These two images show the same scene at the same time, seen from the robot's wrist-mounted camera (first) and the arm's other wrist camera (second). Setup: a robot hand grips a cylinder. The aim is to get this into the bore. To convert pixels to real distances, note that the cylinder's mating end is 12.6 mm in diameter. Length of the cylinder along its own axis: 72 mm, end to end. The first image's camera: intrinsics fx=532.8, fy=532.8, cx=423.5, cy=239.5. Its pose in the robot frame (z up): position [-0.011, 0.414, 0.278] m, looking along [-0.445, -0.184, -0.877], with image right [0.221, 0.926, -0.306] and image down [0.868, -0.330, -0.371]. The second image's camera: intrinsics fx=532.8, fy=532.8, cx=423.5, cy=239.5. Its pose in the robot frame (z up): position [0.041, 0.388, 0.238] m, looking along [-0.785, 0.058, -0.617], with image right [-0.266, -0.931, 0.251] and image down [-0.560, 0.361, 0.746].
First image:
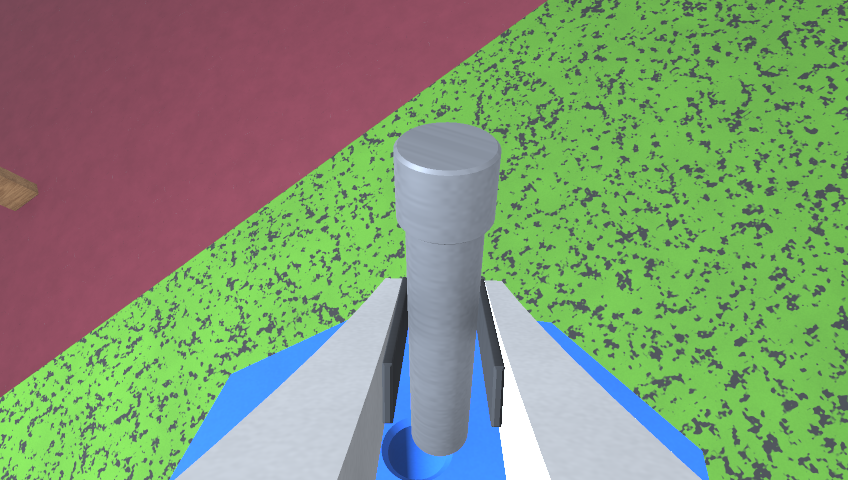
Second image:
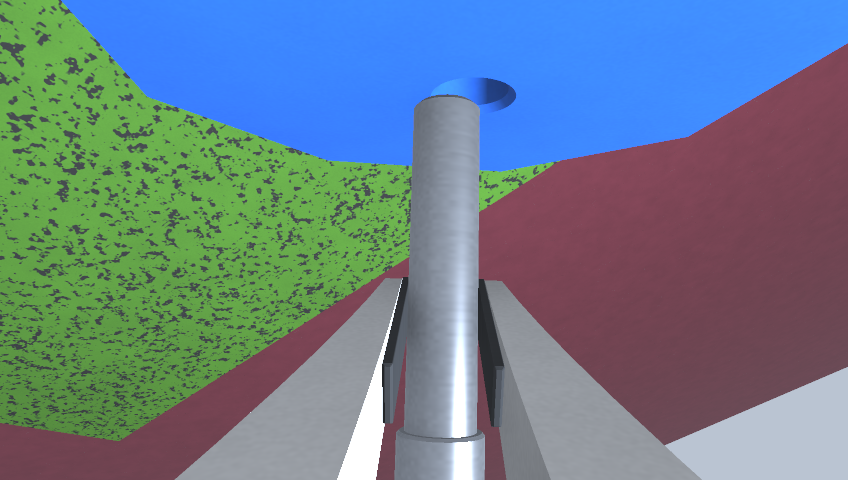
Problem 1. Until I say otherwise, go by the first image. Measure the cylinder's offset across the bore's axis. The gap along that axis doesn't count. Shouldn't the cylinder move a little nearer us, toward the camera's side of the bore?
Yes

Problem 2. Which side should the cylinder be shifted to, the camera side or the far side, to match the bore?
The camera side, 3.7 mm.

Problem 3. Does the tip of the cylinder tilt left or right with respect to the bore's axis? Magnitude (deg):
0°

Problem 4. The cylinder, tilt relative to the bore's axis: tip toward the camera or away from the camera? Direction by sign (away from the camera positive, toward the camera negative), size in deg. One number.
0

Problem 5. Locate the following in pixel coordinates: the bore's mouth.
(417, 447)

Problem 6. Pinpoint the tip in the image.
(439, 432)

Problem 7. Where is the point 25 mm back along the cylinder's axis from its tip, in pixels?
(441, 359)

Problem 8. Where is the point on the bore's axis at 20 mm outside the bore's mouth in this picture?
(416, 391)

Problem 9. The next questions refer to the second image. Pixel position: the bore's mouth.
(473, 97)

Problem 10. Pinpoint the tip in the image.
(446, 106)

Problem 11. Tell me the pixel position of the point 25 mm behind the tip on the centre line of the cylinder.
(444, 235)

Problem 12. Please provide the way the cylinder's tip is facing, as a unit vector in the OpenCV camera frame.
[0.03, -0.98, 0.17]

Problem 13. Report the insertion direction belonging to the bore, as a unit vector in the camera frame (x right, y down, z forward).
[0.03, -0.98, 0.17]

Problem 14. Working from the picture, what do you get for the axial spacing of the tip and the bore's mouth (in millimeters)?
0.2

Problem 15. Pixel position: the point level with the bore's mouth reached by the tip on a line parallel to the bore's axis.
(446, 105)

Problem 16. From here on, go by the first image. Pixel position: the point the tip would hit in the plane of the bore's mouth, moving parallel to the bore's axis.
(439, 432)
